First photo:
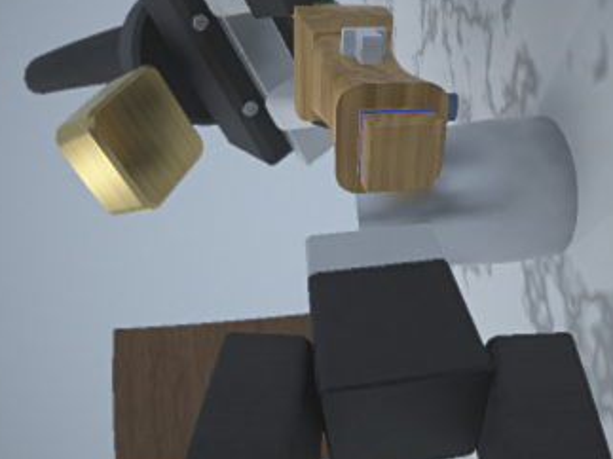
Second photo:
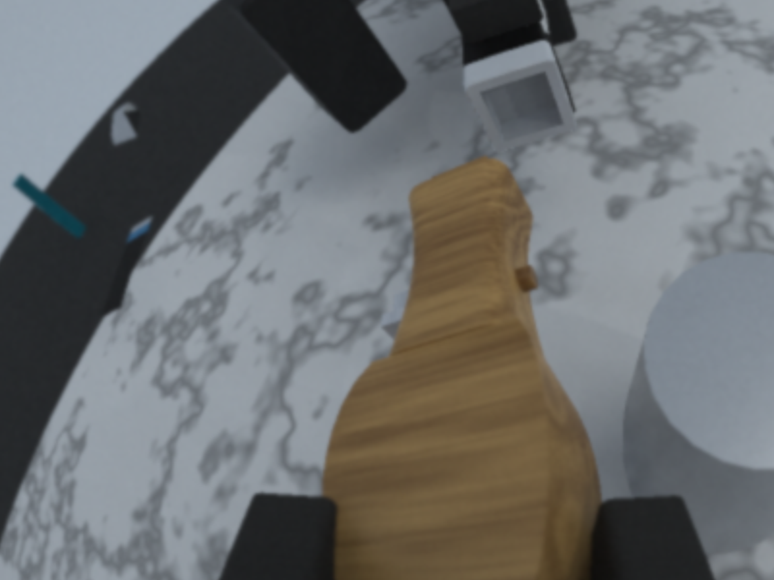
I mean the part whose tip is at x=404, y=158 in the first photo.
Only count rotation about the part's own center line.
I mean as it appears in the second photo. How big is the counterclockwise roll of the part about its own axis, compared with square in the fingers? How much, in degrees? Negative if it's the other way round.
26.4

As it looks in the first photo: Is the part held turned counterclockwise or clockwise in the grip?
clockwise

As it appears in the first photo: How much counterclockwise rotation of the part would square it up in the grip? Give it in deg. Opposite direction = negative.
26.4

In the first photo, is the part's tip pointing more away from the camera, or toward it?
toward

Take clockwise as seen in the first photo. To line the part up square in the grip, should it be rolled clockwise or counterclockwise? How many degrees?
26.4 degrees counterclockwise
